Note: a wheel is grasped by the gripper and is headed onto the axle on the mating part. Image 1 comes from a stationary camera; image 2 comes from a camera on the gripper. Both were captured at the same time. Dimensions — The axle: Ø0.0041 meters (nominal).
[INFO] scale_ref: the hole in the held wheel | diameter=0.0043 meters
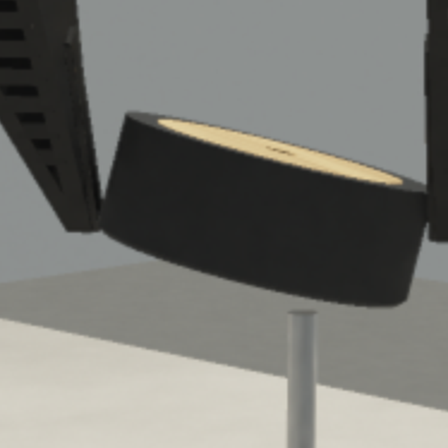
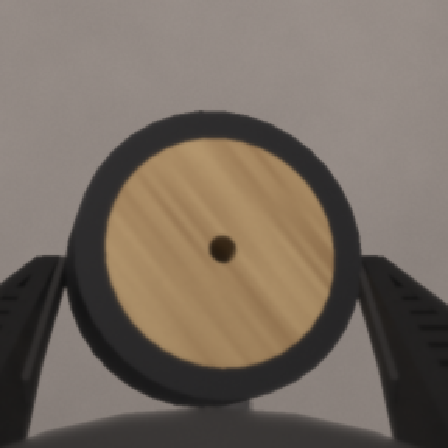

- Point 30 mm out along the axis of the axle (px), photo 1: (306, 96)
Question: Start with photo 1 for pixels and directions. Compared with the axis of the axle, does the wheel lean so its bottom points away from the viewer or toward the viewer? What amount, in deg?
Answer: 2° toward
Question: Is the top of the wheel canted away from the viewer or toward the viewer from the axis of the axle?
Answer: Away
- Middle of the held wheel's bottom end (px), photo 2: (199, 272)
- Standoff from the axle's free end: 6.2 mm
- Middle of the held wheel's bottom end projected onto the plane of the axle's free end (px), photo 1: (251, 309)
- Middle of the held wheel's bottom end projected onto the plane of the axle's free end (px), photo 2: (199, 277)
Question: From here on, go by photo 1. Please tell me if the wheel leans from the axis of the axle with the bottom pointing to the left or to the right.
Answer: Left
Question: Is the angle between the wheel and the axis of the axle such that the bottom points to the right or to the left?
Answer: Left
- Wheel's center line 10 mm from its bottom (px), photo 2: (213, 258)
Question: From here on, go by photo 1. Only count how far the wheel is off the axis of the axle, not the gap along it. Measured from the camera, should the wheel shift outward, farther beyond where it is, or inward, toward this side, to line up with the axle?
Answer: Inward
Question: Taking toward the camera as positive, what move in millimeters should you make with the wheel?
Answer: 1.8 mm
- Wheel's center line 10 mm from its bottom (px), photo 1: (269, 195)
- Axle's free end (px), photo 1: (303, 312)
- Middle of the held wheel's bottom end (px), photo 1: (251, 265)
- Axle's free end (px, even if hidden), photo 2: (242, 282)
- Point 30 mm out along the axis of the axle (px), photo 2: (250, 253)
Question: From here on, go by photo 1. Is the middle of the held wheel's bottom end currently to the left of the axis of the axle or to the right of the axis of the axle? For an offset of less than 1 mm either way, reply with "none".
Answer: Left
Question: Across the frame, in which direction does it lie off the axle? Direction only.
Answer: left
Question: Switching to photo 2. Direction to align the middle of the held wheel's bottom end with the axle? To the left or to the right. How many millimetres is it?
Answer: 7.4 mm right
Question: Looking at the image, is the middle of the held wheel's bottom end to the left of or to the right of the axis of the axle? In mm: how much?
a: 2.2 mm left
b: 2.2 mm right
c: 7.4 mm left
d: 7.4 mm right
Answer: c
